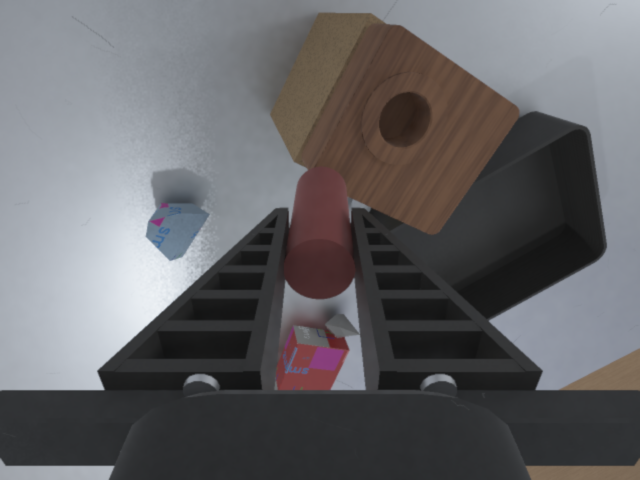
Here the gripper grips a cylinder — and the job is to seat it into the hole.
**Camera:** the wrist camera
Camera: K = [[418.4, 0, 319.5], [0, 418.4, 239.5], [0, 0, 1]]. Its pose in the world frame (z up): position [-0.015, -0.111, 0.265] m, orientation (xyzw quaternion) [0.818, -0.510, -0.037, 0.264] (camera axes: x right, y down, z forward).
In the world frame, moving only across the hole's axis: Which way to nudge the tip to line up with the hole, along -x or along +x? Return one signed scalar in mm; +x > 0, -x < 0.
36.3
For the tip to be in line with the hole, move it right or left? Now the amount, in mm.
right, 32.0 mm
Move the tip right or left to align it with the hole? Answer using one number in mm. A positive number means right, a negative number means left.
32.0
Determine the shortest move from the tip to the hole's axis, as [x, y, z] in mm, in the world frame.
[36.3, -16.4, 0.0]
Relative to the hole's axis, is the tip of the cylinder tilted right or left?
right
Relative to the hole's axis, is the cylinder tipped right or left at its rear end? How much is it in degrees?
left, 13 degrees
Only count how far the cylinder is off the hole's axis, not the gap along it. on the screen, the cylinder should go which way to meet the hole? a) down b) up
b
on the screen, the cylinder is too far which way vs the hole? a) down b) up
a
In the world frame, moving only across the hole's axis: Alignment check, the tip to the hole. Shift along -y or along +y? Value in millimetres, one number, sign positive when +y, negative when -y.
-16.4
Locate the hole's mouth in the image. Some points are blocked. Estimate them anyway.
[405, 121]
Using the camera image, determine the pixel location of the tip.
[321, 190]
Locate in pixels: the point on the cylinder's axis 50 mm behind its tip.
[319, 260]
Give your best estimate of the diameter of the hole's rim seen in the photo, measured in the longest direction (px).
58 px
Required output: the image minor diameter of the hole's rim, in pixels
49 px
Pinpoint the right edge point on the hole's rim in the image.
[430, 119]
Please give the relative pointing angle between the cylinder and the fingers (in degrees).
2 degrees
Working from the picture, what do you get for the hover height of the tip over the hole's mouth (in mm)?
2.2 mm
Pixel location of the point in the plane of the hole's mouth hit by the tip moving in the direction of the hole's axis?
[320, 188]
